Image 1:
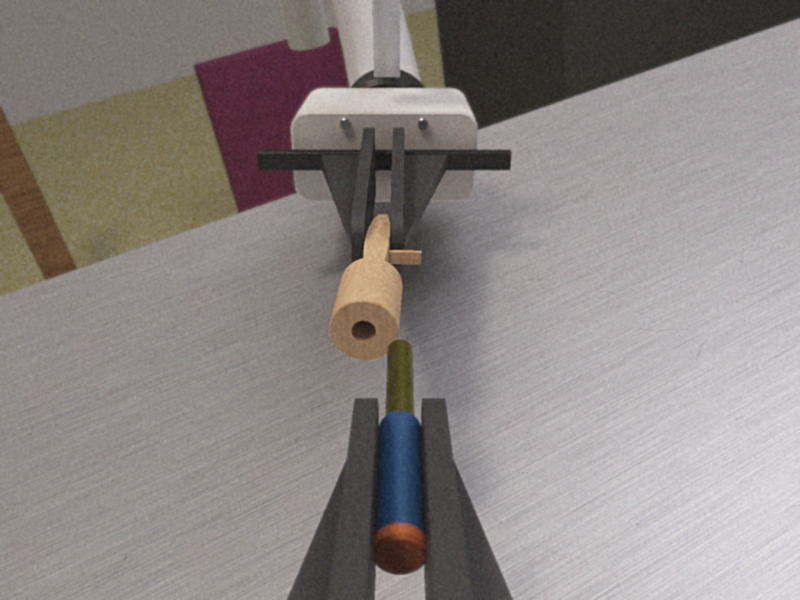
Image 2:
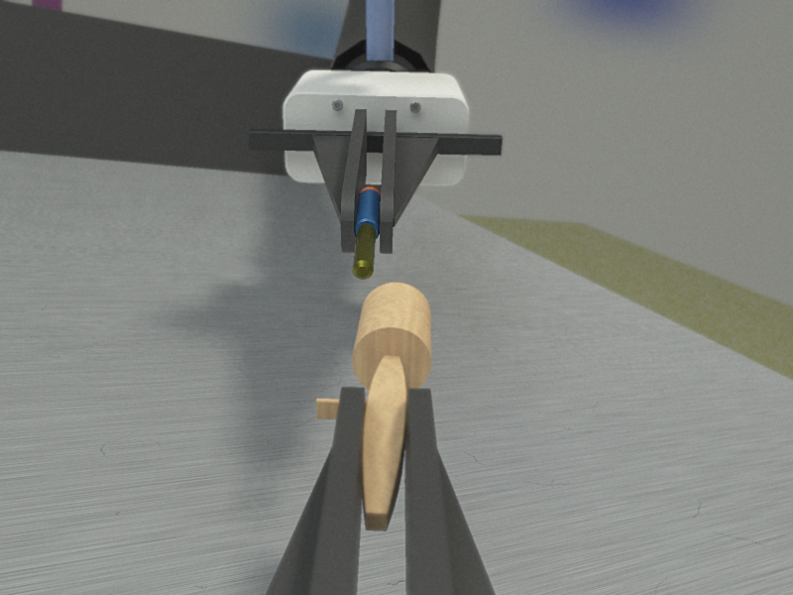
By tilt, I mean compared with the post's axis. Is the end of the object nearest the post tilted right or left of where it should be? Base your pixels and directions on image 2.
right

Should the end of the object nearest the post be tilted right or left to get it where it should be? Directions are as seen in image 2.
left

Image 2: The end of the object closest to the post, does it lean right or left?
It leans right.

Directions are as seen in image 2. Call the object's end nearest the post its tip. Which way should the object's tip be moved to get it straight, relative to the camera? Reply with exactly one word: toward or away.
toward

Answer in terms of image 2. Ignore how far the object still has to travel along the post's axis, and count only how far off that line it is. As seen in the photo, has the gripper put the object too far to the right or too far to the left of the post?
It has put it too far to the right.

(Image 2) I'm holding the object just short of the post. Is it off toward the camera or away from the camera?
It's off away from the camera.

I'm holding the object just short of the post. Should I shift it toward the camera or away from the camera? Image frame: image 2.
I should shift it toward the camera.
